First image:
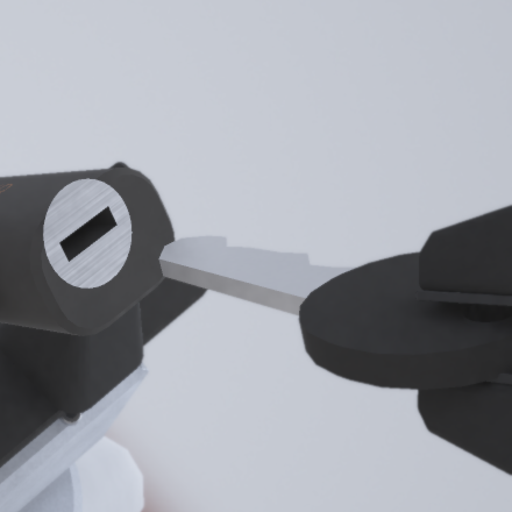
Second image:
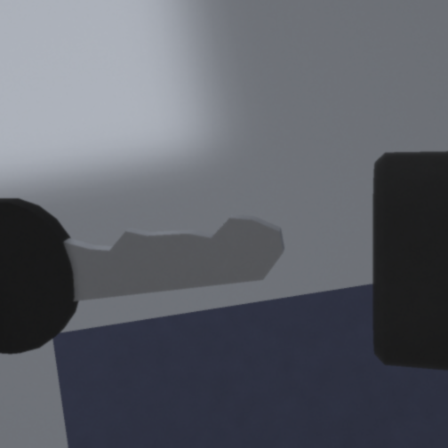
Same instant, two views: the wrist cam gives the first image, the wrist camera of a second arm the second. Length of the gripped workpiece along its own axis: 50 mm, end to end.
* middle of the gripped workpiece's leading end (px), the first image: (175, 250)
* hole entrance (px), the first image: (88, 233)
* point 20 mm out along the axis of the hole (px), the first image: (192, 235)
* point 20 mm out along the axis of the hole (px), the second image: (218, 263)
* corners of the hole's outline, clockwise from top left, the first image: (58, 242), (108, 205), (117, 224), (68, 262)
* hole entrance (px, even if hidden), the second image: (376, 269)
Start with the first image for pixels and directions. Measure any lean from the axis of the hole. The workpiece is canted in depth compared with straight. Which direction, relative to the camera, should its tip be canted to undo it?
Toward the camera
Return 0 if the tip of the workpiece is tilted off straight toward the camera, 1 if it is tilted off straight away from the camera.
1
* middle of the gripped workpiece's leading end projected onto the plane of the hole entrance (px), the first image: (120, 248)
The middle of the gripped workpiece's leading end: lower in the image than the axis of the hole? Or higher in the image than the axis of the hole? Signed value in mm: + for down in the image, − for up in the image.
2
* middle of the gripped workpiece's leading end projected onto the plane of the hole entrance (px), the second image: (375, 242)
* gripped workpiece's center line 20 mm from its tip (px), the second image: (130, 259)
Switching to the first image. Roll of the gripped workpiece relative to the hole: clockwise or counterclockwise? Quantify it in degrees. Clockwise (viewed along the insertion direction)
9° clockwise
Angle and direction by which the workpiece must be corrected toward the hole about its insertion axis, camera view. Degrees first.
9° counterclockwise
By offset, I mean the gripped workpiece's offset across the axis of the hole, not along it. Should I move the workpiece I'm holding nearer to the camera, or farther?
I should move it nearer.
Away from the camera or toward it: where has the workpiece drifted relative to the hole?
Away from it
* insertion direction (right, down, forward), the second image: [0.92, 0.00, -0.38]
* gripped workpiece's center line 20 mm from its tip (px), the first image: (284, 277)
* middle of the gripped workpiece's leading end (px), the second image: (282, 239)
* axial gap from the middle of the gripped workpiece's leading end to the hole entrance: 11 mm
